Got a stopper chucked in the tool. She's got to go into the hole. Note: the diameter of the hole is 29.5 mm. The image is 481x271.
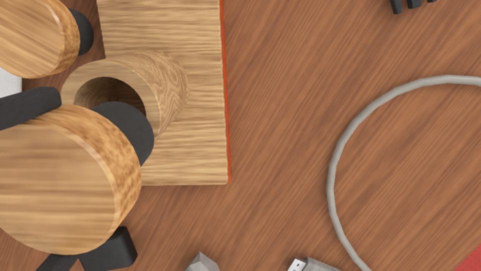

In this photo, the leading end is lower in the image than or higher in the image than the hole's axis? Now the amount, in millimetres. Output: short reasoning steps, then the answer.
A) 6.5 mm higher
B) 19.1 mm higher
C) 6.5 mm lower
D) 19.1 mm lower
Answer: Leading end at (120, 135), hole at (109, 113)
Gap along the axis ≈ 7.4 mm
Pushed straight in, it lands at (127, 129)
Its miss has a component of 15.7 px toward the bottom of the picture
Scale that way ≈ 2.41 px/mm
Offset = 15.7 / 2.41 = 6.5 mm
So: C
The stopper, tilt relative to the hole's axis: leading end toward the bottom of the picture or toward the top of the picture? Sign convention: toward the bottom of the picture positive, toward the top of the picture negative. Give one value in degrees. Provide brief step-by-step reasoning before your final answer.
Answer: Leading end at (120, 135)
30 mm back along its center line: (74, 171)
If it were straight, that would be at (79, 168)
The difference has a component of 2.7 px toward the bottom of the picture
At about 3.15 px/mm, that's 2.7 / 3.15 = 0.9 mm
Its rear end leans asin(0.9 / 30) = 2° that way, so its leading end points toward the top of the picture
So: -2
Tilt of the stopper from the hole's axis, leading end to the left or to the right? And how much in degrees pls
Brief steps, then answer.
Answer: Leading end at (120, 135)
30 mm back along its center line: (74, 171)
If it were straight, that would be at (79, 168)
The difference has a component of 6.2 px to the left
At about 3.32 px/mm, that's 6.2 / 3.32 = 1.9 mm
Its rear end leans asin(1.9 / 30) = 4° that way, so its leading end points to the right
So: Right, 4°
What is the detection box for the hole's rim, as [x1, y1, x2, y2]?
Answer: [73, 76, 146, 148]
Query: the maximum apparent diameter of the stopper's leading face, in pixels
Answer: 72 px
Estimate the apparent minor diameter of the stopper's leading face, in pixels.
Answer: 60 px
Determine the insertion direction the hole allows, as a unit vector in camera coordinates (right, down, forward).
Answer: [0.04, -0.32, 0.94]
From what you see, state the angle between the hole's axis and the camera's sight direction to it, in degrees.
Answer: 29°
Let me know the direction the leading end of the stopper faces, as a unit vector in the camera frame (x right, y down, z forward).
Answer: [0.10, -0.35, 0.93]
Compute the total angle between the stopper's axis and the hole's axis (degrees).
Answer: 4°
